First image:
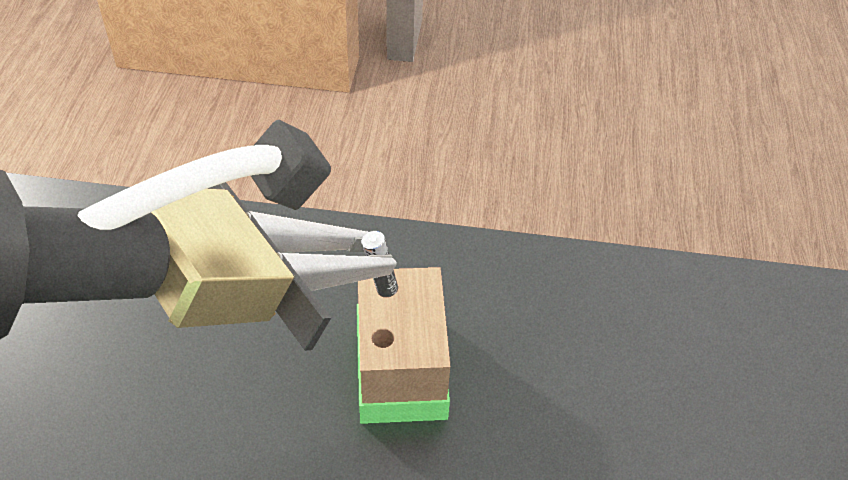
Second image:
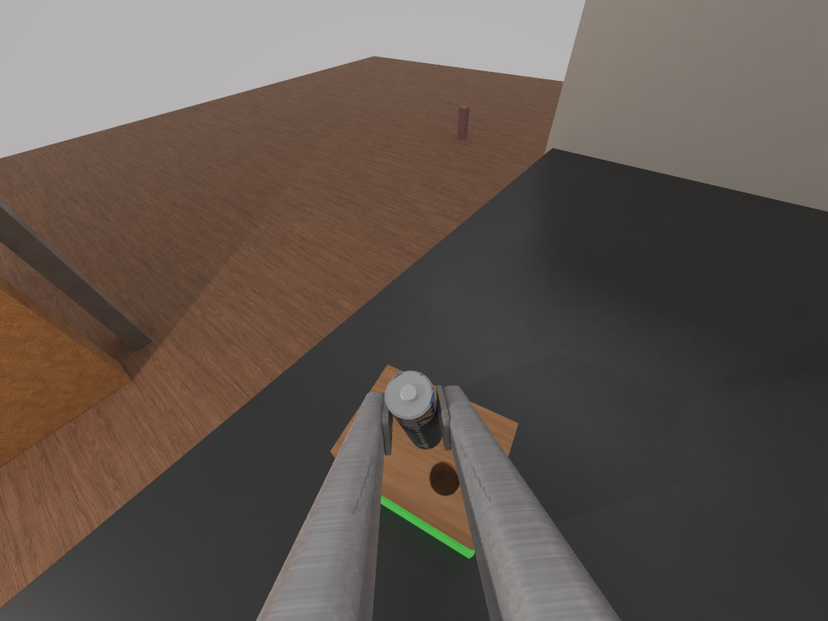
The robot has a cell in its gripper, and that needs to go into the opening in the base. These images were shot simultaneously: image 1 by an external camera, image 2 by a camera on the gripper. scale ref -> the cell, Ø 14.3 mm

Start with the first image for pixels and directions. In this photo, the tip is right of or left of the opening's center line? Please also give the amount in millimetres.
3.2 mm right
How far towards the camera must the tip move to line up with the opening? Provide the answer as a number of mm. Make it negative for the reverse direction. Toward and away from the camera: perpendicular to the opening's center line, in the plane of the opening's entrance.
12.1
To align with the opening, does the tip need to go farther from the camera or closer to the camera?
closer
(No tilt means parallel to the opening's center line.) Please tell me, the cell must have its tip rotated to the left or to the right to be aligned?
To the left.
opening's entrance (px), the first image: (383, 338)
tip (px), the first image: (387, 289)
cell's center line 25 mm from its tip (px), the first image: (380, 265)
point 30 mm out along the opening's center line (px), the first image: (382, 312)
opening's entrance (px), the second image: (445, 478)
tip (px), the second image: (426, 431)
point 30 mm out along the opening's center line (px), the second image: (447, 459)
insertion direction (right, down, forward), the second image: [0.03, 0.66, 0.75]
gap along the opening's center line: 38.6 mm
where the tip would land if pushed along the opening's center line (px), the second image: (426, 459)
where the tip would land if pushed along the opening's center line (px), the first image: (387, 323)
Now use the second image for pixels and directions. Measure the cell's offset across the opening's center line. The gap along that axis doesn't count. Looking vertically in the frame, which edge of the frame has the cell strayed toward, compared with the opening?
The top edge
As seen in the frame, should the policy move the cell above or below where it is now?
Below
